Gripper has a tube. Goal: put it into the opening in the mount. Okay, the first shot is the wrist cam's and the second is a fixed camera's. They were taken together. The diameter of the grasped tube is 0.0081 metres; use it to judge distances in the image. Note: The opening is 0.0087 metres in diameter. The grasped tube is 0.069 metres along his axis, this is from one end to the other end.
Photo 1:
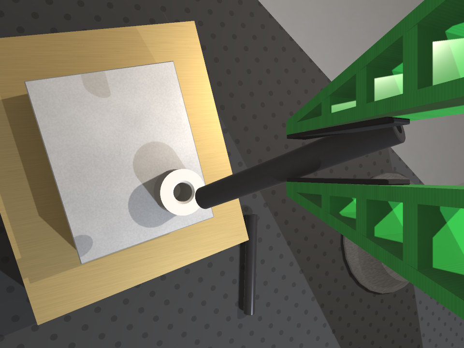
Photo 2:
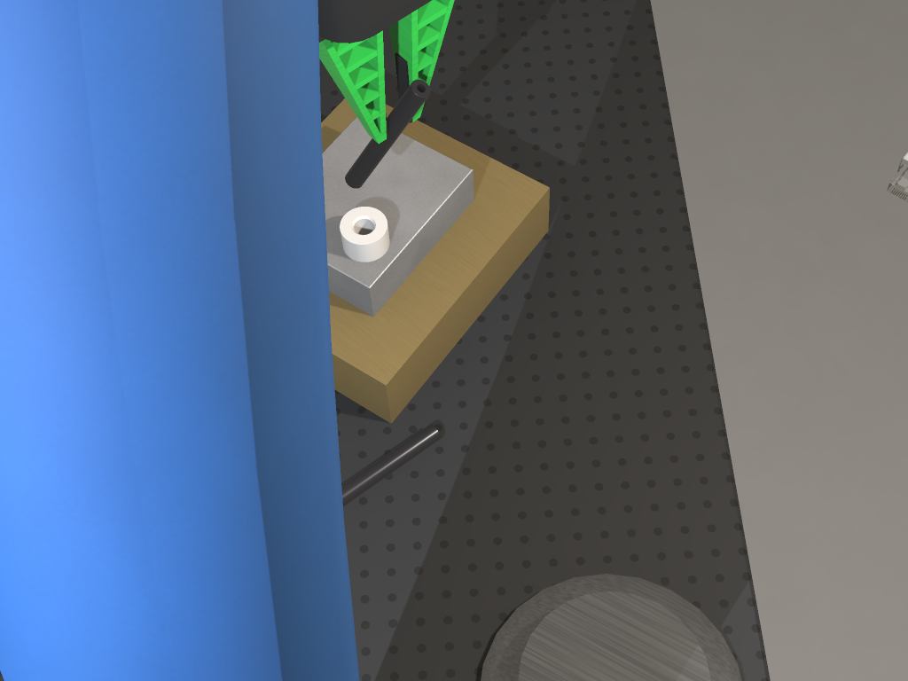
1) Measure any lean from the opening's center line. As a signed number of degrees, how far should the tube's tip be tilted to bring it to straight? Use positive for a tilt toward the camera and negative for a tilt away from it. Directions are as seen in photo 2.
+10.2°

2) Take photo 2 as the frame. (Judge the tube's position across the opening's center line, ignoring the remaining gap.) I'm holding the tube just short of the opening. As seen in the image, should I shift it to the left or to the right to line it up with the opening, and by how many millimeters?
To the right, 1 mm

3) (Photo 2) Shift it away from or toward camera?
Toward

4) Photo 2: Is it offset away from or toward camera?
Away

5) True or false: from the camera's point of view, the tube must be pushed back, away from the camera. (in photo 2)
False

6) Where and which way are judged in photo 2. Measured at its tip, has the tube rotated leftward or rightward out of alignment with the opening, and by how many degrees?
Leftward, 25.7°

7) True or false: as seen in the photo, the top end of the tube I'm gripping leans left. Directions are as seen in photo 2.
False
